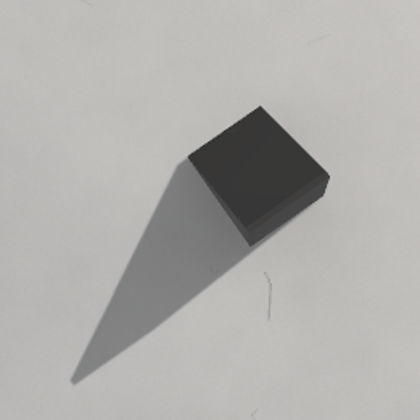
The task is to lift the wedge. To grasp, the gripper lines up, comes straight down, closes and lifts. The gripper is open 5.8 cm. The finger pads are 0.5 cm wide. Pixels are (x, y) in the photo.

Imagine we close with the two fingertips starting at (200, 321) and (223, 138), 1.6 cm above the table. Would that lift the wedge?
No
